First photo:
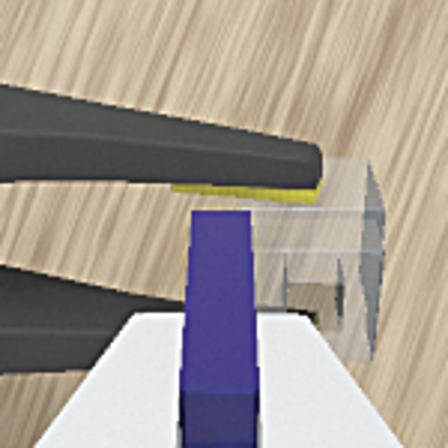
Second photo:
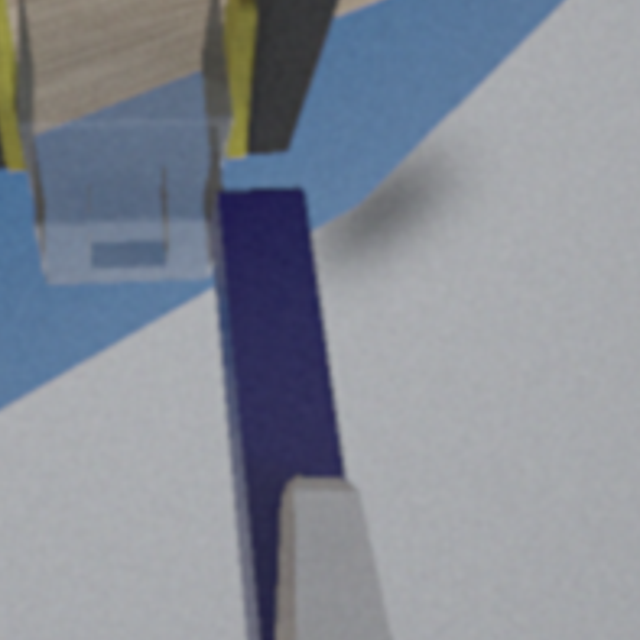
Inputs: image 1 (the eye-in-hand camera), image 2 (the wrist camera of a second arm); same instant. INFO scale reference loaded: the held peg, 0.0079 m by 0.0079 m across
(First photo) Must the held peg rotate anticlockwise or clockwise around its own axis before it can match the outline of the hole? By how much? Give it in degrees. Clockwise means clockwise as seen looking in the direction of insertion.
0 deg
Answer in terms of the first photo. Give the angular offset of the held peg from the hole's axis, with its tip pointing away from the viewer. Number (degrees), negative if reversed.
0
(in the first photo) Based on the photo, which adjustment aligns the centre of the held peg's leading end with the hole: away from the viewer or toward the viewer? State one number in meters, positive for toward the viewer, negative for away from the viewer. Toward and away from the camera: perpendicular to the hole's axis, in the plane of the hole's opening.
-0.0128
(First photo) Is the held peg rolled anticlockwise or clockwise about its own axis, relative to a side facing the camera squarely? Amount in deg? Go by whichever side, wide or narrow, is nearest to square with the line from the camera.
0 deg
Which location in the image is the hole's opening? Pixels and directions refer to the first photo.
(315, 308)
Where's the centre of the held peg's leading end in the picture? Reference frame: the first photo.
(221, 235)
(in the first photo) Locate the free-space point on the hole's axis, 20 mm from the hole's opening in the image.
(327, 390)
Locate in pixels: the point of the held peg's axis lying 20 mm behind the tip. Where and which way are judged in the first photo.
(220, 311)
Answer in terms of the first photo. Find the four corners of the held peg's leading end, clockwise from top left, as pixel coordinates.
(195, 212), (246, 212), (245, 257), (196, 257)
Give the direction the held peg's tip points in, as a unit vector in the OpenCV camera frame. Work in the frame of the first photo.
[-0.01, -0.54, 0.84]
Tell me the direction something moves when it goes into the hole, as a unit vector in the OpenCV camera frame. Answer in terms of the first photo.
[-0.01, -0.54, 0.84]
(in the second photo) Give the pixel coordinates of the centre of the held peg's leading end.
(254, 202)
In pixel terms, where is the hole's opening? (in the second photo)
(129, 255)
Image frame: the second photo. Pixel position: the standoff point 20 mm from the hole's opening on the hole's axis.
(138, 452)
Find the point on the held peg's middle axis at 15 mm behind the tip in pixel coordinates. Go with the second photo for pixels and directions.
(273, 363)
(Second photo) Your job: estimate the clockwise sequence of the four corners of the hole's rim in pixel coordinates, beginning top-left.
(89, 243), (169, 239), (166, 266), (91, 269)
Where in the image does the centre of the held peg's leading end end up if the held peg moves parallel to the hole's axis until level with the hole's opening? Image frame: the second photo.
(254, 201)
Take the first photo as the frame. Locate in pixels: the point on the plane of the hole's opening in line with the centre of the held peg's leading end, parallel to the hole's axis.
(221, 234)
